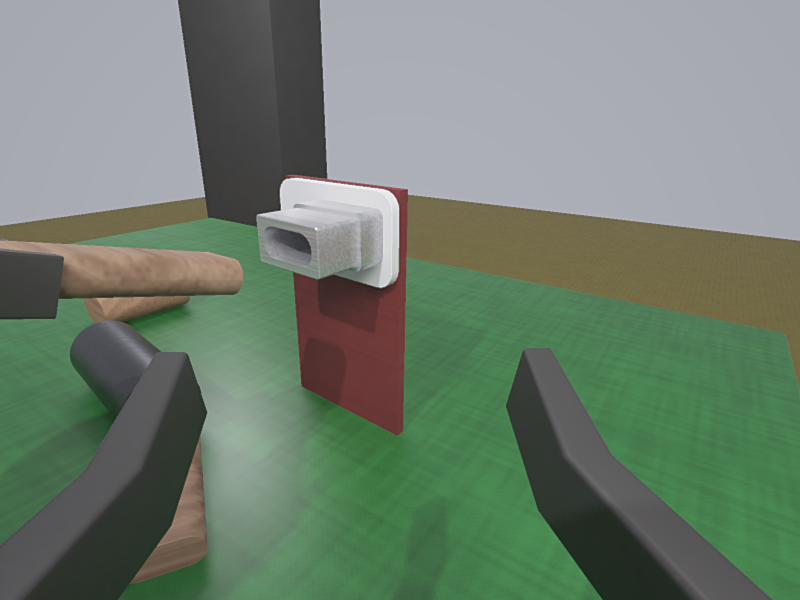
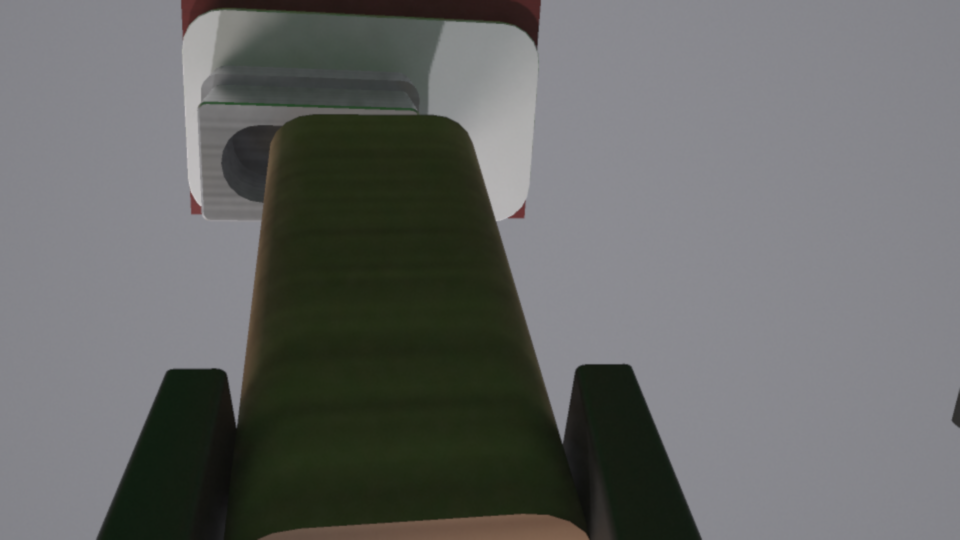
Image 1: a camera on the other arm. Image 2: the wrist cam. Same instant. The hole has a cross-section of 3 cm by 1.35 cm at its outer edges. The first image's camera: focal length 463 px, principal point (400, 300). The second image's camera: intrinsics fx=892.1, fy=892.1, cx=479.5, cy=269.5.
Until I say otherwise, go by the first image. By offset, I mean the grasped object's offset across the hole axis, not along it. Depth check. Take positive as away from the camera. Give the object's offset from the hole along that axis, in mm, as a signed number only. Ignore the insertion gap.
+11
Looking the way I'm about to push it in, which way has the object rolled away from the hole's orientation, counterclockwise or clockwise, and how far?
Counterclockwise, 2°.
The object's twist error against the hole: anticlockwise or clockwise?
The twist error is anticlockwise.
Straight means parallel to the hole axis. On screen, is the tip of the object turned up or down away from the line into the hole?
down
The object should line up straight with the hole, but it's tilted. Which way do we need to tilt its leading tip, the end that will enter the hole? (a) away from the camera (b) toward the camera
b
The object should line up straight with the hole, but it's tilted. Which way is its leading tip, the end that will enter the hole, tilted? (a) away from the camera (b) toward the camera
a
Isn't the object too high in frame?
No
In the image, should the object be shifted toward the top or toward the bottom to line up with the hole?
Toward the top
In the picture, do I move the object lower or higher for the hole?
Move it higher in the picture.
